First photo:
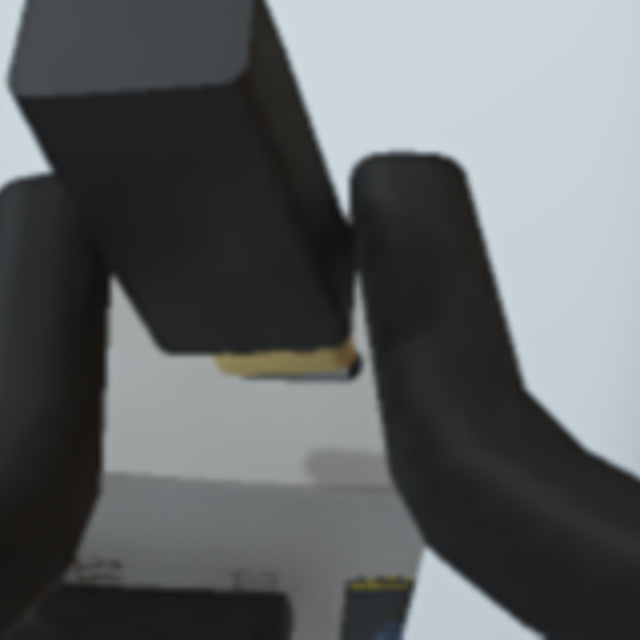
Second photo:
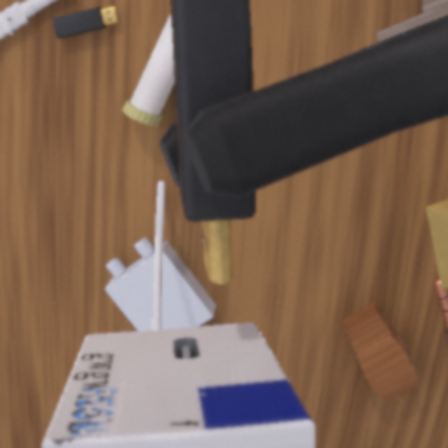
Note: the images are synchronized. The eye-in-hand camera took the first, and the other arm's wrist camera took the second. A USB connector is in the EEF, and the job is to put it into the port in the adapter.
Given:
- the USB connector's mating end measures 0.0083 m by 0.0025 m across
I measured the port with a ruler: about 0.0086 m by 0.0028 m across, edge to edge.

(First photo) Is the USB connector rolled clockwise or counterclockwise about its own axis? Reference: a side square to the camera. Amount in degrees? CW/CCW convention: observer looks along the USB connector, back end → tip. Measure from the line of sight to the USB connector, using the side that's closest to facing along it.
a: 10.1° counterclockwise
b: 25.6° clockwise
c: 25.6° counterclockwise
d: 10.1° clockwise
b
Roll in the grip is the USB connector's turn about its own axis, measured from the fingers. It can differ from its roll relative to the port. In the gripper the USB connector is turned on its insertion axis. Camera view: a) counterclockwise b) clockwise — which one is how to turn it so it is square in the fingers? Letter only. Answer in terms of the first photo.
a
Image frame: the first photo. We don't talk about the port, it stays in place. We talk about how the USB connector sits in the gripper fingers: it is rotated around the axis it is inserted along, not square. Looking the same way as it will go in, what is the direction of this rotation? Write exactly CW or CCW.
CW
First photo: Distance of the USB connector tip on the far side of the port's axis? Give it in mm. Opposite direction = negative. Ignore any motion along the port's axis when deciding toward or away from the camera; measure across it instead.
-4
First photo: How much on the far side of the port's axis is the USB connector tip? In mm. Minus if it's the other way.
-4
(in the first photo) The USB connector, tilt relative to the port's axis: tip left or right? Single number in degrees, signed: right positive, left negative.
11.9
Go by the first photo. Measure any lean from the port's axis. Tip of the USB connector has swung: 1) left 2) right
2
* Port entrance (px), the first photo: (296, 362)
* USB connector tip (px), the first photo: (285, 356)
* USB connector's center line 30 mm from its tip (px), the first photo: (139, 45)
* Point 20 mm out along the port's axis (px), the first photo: (297, 193)
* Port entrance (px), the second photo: (186, 347)
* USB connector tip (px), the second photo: (218, 269)
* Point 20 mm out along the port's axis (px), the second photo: (172, 163)
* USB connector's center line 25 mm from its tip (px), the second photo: (209, 29)
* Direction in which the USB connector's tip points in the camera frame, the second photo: [0.06, 0.95, 0.31]
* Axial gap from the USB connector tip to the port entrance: 8 mm
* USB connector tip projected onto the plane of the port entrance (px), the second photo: (222, 345)
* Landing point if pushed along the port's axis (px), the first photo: (285, 416)
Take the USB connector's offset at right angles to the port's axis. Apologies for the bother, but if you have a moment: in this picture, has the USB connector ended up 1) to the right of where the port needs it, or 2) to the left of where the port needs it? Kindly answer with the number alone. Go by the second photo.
1
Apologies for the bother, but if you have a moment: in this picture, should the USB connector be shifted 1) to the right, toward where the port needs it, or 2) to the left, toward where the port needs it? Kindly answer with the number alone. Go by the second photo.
2
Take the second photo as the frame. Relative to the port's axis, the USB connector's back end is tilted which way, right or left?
Right
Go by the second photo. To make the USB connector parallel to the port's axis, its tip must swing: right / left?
Right
